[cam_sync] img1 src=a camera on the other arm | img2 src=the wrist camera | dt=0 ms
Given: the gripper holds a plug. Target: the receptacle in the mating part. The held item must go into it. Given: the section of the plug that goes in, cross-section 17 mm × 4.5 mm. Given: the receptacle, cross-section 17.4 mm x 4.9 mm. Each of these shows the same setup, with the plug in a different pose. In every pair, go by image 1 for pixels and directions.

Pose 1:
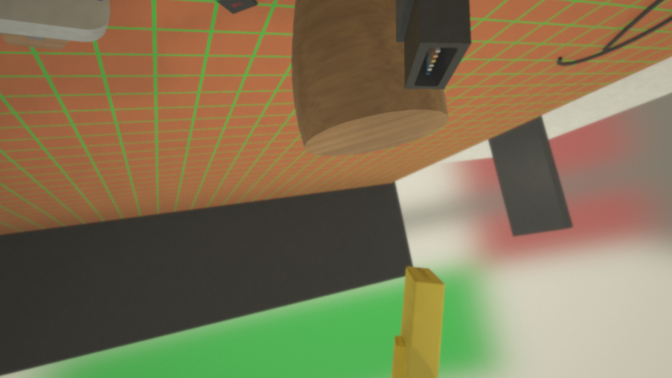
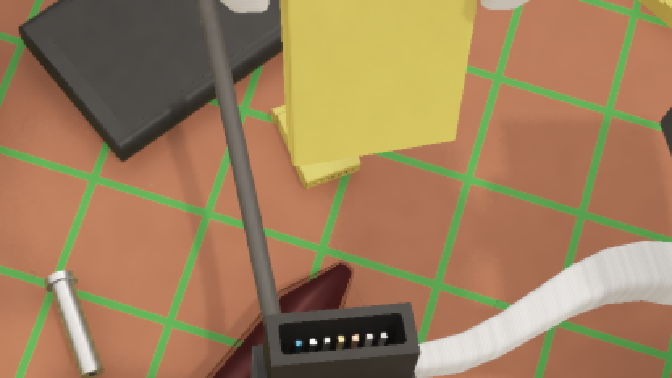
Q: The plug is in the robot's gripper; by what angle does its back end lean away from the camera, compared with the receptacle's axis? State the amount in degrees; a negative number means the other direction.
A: 3
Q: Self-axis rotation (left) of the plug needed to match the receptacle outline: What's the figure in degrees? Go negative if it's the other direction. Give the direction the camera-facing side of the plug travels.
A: -2
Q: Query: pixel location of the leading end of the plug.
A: (423, 273)
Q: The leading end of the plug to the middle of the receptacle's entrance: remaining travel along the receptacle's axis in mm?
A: 35.8 mm

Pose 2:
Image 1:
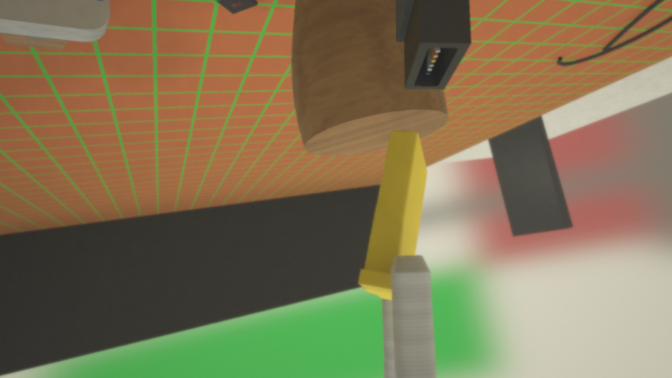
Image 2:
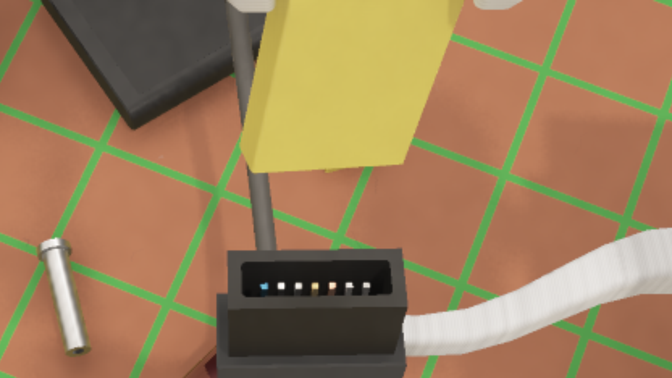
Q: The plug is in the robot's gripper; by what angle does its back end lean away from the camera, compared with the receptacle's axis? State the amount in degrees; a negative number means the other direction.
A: -12
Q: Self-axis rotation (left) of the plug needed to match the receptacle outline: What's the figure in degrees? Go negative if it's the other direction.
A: -15
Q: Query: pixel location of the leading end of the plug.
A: (410, 152)
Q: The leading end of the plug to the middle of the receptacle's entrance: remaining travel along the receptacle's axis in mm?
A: 15.3 mm
